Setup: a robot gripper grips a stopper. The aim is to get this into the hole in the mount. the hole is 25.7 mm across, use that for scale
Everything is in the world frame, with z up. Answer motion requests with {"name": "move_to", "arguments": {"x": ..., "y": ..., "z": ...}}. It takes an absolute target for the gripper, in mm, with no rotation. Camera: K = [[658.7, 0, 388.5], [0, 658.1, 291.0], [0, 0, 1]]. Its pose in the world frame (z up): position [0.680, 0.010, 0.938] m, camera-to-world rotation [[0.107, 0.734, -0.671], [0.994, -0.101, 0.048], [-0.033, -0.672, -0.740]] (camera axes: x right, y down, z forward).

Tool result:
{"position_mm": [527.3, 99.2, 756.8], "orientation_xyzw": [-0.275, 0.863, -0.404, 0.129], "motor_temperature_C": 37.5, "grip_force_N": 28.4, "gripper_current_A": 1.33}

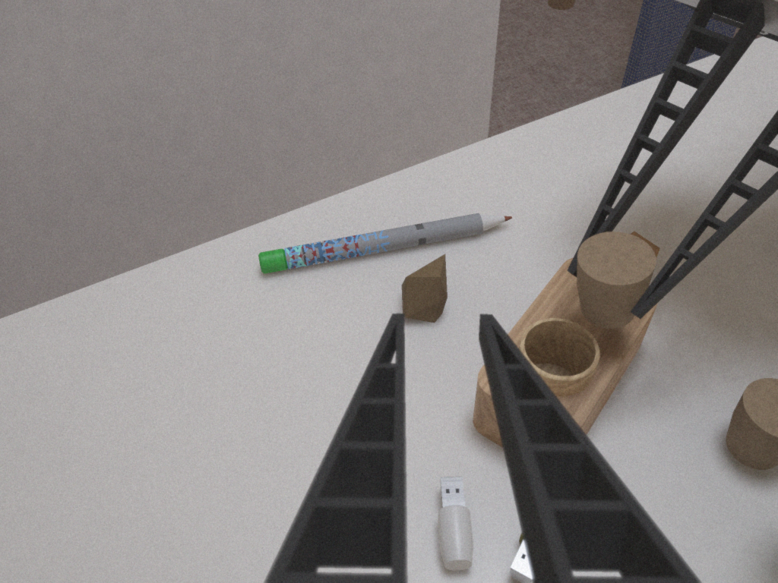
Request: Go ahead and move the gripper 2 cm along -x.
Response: {"name": "move_to", "arguments": {"x": 507.3, "y": 99.2, "z": 756.8}}

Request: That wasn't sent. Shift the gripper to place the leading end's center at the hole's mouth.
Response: {"name": "move_to", "arguments": {"x": 541.1, "y": 77.1, "z": 754.0}}
